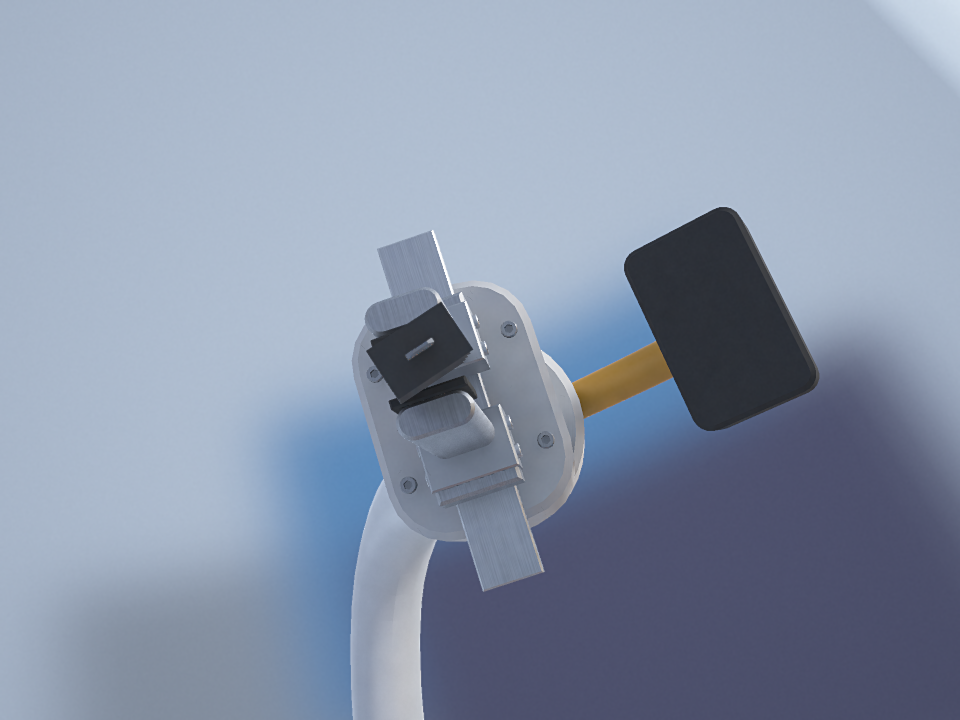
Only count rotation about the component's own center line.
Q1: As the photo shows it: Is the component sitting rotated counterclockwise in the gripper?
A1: yes
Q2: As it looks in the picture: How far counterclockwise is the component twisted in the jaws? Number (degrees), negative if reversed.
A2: 17
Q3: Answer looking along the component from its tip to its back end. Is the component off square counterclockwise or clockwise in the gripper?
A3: counterclockwise
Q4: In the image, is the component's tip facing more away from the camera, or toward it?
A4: toward
